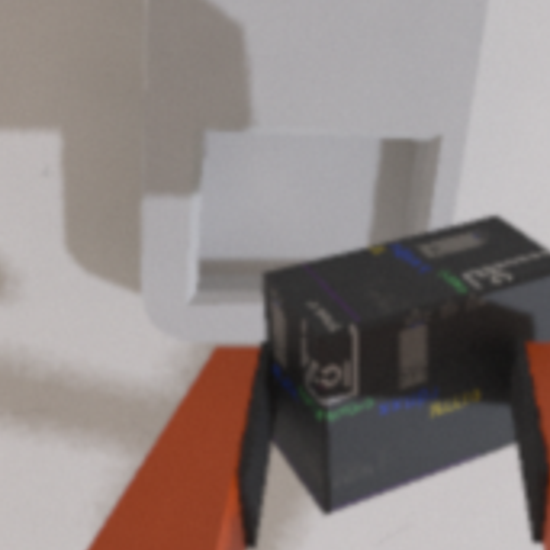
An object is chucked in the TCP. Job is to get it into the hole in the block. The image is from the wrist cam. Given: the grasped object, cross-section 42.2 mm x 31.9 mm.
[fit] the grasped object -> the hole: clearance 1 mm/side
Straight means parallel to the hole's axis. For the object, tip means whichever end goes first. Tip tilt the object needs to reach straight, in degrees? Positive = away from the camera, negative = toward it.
+7°
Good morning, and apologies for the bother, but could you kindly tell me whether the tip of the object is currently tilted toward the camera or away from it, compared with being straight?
Toward
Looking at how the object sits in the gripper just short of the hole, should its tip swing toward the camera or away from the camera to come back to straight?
Its tip should swing 7° away from the camera.
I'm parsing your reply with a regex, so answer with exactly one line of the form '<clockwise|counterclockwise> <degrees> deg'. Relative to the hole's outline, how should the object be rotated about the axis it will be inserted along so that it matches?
clockwise 8 deg
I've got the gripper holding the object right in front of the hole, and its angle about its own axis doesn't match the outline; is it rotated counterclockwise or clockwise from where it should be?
It's rotated 8° counterclockwise from where it should be.
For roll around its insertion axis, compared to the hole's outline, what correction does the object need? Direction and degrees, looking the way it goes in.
Clockwise 8°
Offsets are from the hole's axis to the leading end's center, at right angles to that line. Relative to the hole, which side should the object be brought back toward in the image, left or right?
Left
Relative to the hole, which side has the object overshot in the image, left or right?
Right
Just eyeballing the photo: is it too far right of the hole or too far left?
It's too far right.
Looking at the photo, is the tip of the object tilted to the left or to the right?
To the left.
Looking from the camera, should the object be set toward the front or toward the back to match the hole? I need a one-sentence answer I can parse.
It should be set toward the front.
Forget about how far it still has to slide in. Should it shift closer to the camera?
Yes
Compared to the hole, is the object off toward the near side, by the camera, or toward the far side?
Toward the far side, 3.4 mm.
